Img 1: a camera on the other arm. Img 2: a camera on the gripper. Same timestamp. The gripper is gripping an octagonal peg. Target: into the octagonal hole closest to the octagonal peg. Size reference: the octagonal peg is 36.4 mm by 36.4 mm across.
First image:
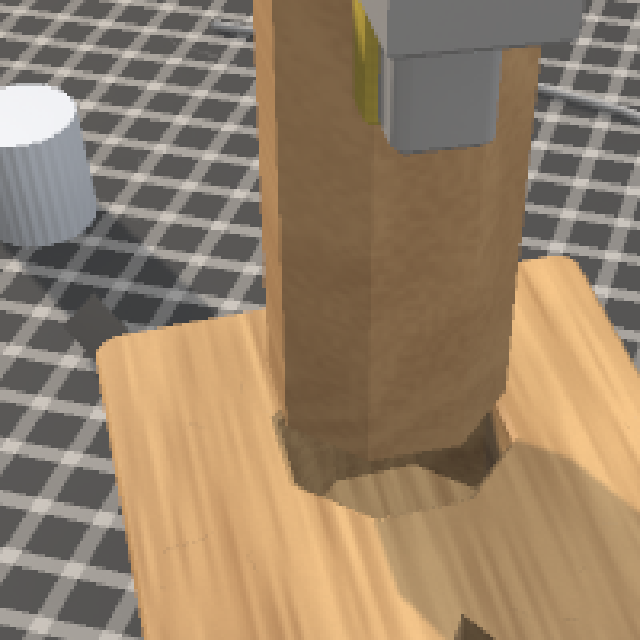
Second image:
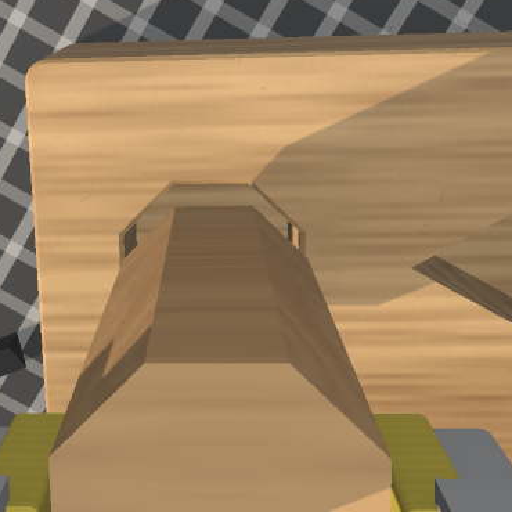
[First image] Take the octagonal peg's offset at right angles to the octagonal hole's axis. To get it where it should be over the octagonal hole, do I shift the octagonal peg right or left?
right
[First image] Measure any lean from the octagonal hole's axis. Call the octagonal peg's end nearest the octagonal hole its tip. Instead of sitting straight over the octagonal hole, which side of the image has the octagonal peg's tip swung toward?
Left
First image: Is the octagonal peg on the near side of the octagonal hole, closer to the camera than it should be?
Yes
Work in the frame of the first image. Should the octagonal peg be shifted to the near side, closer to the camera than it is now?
No
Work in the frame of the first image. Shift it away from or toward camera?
Away
